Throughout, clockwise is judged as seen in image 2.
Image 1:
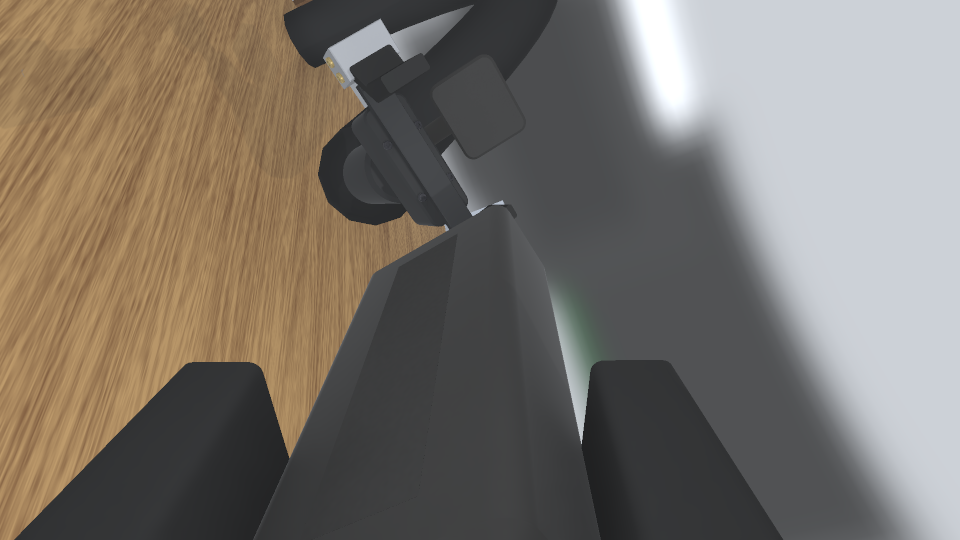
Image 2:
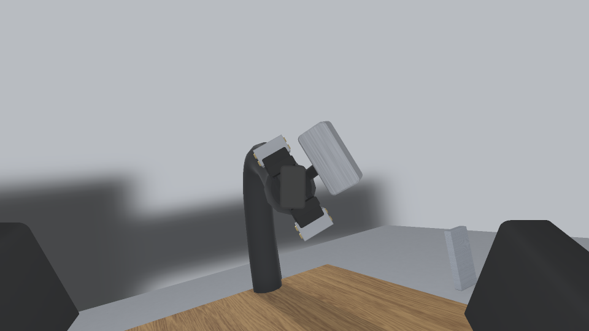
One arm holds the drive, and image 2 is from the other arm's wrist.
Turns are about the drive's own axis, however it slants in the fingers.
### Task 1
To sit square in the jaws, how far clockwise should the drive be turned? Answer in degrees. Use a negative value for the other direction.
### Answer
-31

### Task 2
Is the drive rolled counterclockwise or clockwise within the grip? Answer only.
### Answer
Clockwise
